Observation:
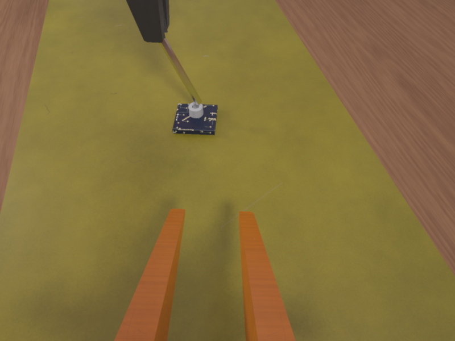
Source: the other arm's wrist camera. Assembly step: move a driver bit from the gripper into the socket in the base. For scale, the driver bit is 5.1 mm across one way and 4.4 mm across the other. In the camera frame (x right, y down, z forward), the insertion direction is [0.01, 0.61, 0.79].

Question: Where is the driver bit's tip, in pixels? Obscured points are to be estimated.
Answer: (199, 103)
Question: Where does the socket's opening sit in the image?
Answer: (195, 106)
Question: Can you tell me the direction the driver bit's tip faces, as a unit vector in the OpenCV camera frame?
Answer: [0.39, 0.62, 0.68]
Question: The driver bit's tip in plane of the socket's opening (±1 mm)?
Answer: no
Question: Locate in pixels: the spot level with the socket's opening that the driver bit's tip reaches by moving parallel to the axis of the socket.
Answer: (199, 107)
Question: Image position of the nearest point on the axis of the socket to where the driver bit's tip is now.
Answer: (195, 101)
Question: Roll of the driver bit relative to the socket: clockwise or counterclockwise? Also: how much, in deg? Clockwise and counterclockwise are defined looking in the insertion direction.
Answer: Unclear from this view: somewhere between 33.0° clockwise and 17.0° counterclockwise. I'd look again from closer, or from another side.
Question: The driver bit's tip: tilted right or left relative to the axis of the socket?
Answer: right
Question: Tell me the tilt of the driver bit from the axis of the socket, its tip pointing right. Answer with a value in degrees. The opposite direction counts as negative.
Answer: 21.8
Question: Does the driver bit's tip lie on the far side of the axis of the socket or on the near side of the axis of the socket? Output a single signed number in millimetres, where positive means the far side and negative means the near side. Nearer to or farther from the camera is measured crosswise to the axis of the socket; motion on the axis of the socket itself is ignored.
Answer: -2
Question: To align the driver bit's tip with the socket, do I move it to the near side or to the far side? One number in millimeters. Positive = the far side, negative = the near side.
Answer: 2
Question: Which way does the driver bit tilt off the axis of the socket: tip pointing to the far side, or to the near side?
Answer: near side
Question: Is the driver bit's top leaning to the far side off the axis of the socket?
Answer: yes
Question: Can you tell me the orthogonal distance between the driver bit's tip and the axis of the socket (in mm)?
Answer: 3
